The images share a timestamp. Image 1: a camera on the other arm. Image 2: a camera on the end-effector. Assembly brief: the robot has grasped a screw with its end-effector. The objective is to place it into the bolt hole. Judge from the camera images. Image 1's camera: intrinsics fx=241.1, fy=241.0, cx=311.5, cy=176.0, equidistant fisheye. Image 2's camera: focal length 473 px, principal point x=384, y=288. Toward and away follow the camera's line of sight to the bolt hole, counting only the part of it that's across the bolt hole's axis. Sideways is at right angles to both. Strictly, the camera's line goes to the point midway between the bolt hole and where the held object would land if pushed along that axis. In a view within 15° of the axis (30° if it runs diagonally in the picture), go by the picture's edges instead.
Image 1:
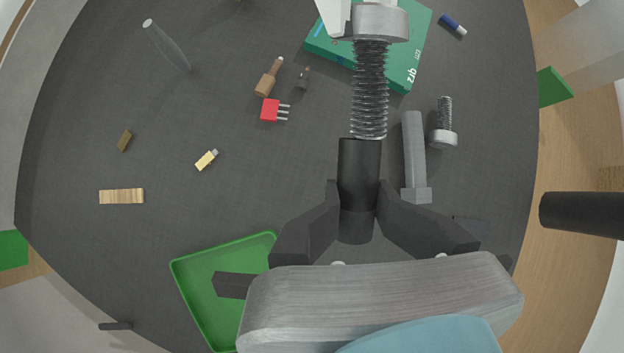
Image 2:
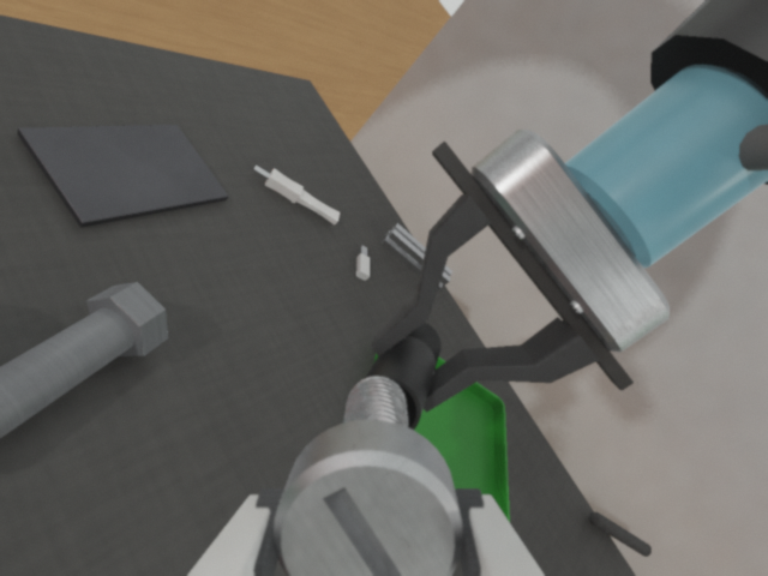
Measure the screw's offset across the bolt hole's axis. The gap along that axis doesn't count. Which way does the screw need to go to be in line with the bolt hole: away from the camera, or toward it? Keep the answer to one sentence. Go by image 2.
It needs to go away from the camera.

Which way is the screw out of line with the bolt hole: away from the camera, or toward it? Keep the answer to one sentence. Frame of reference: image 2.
It is out of line toward the camera.

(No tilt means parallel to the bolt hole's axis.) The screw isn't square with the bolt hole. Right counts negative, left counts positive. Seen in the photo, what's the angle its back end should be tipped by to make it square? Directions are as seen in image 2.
9.5°

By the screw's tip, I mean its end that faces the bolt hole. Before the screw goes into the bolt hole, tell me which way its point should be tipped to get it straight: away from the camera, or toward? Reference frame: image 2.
Toward

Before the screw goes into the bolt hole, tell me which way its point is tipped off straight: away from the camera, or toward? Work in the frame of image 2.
Away

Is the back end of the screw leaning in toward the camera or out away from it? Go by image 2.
toward

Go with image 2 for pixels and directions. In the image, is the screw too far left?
Yes

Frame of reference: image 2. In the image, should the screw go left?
No

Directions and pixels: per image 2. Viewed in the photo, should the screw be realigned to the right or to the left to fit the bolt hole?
Right
